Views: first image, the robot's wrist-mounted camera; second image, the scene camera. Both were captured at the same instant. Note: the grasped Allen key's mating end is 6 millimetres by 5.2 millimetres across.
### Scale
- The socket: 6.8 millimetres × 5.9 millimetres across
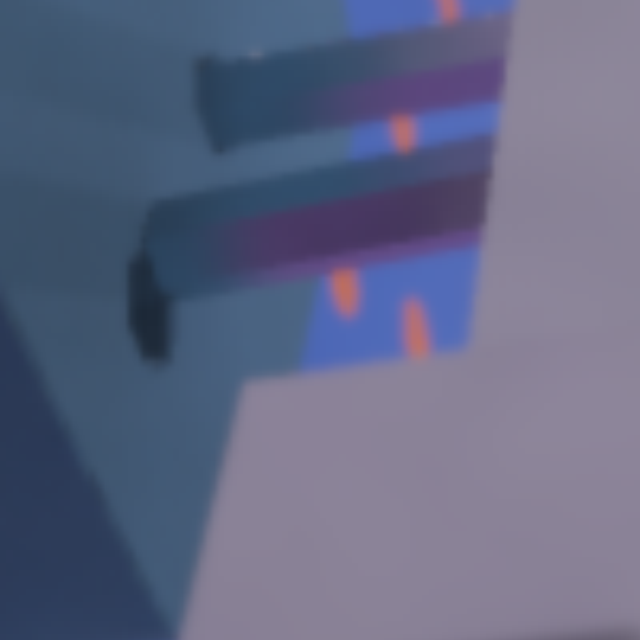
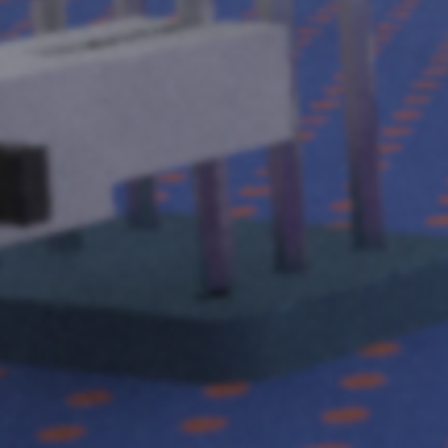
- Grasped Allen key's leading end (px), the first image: x=160, y=252
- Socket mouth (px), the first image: x=151, y=311
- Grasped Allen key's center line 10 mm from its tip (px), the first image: x=326, y=220
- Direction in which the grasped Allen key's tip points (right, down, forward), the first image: [-0.95, 0.19, 0.23]
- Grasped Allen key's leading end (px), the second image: x=219, y=288
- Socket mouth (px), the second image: x=210, y=294
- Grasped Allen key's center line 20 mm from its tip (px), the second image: x=209, y=173
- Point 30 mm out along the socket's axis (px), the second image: x=198, y=121
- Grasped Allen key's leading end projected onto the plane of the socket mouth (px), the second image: x=219, y=289
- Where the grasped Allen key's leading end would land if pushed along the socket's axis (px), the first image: x=157, y=253

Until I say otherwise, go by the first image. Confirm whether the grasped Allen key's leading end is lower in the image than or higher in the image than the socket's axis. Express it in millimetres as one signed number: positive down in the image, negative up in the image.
-3

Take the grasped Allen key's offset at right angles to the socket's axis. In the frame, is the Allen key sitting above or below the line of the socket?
Above

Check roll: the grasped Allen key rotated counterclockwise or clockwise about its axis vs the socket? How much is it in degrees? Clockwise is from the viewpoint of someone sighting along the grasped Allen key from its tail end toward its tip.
24° clockwise

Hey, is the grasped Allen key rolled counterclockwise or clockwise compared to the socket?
Clockwise
